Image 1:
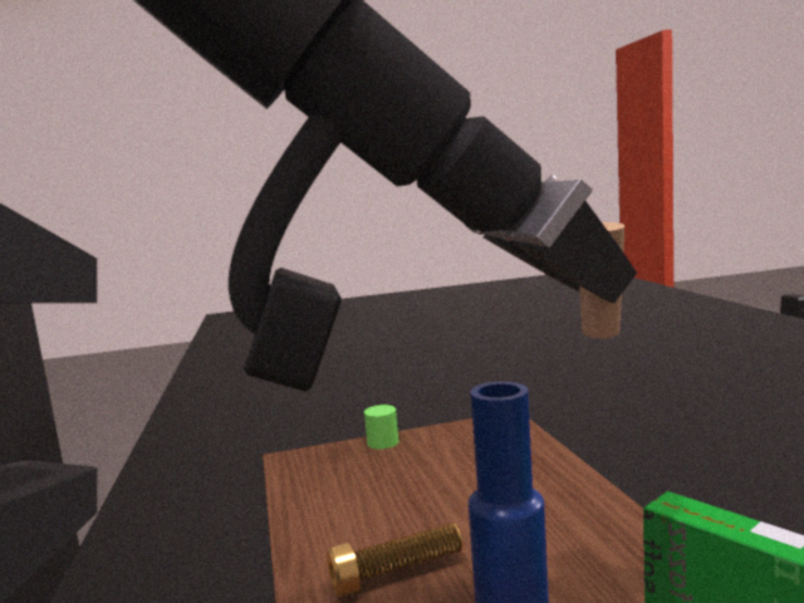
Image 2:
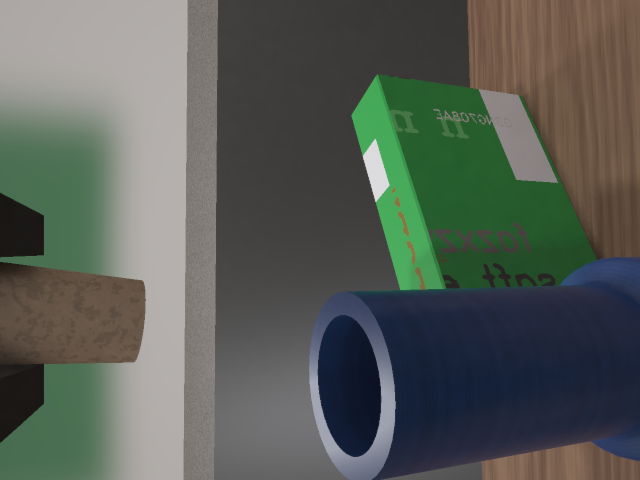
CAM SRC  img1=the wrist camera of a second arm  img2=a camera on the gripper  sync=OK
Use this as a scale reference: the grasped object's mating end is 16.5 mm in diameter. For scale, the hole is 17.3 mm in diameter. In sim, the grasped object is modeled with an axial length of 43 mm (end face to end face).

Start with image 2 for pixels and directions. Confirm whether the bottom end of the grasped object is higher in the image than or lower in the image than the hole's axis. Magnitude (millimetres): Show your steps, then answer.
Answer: Tip at (137, 320), hole at (346, 384)
Gap along the axis ≈ 19.7 mm
Pushed straight in, it lands at (243, 316)
Its miss has a component of 71.3 px up in the image
Scale that way ≈ 6.39 px/mm
Offset = 71.3 / 6.39 = 11.2 mm
=> higher, 11.2 mm
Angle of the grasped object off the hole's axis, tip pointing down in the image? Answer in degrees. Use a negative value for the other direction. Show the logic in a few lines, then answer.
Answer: Tip at (137, 320)
10 mm back along its center line: (77, 317)
If it were straight, that would be at (76, 323)
The difference has a component of 5.9 px up in the image
At about 5.89 px/mm, that's 5.9 / 5.89 = 1.0 mm
Its tail end leans asin(1.0 / 10) = 6° that way, so its tip points down in the image
=> +6
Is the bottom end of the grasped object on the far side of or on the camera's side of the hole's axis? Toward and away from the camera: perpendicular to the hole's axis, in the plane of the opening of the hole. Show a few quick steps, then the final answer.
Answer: Image 2: tip at (137, 320), hole at (346, 384)
Image 1: tip at (600, 332), hole at (499, 390)
Let g be the gap along the axis, d the offset away from image 2's camera, and s the offset downward in image 2
s ≈ -11.2 mm
In image 2 it looks 35.8 mm out along the axis: 0.9 g + 0.44 d + 0.04 s = 35.8
In image 1 it looks 42.2 mm across the axis (right is positive): 0.89 d - 0.46 s = 42.2
Solving: g = 19.9 mm, d = 41.6 mm
=> far side
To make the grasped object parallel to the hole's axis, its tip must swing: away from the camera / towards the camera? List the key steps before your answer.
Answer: If it were straight, the grasped object would be seen about 83° from end-on
It's seen about 81° from end-on
Its tail end leans 83 - 81 = 2° towards the camera, so its tip points away from the camera
=> towards
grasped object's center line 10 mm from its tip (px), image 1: (600, 308)
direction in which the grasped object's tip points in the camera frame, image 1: [0.09, 0.95, 0.30]
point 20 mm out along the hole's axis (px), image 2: (185, 400)
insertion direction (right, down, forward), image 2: [0.91, 0.01, 0.42]
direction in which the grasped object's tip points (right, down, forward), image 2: [0.89, 0.12, 0.43]
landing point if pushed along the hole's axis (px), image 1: (602, 378)
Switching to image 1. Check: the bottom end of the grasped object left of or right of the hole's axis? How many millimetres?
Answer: right, 41.3 mm
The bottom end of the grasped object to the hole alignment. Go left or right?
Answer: left
